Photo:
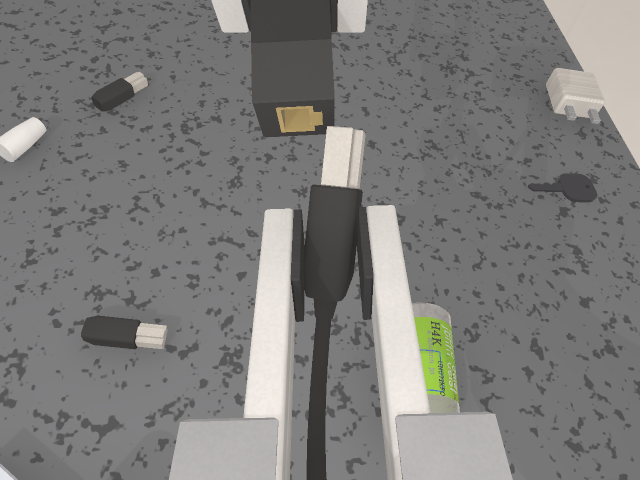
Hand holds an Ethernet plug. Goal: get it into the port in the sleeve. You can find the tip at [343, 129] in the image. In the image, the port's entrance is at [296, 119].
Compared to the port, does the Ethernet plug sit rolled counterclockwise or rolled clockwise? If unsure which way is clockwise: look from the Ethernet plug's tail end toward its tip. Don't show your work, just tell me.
Counterclockwise

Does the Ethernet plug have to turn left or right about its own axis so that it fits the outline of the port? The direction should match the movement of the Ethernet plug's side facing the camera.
Right

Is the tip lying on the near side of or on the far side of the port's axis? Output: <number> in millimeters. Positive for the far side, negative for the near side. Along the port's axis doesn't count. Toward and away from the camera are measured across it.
2.3

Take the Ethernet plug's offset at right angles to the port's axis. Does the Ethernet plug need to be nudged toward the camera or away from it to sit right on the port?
Toward it

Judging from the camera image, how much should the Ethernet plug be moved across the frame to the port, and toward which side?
12.2 mm toward the left

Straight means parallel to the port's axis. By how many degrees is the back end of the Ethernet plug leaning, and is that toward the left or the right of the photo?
9°, toward the left.

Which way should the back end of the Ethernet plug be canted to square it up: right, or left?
It should be canted right.

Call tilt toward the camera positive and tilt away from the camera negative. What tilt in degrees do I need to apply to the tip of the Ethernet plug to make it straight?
-19°

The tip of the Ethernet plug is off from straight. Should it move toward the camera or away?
away

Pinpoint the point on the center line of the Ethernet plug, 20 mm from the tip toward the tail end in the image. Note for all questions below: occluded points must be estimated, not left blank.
[335, 205]

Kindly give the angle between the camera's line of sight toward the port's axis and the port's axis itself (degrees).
64°

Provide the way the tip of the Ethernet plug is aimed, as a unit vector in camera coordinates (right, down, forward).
[0.10, -0.99, -0.10]

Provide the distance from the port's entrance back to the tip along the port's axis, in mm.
2.3 mm

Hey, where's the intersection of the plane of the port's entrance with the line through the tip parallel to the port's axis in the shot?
[343, 121]

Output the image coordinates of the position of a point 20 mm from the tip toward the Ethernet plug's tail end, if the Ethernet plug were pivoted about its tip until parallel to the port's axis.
[347, 202]
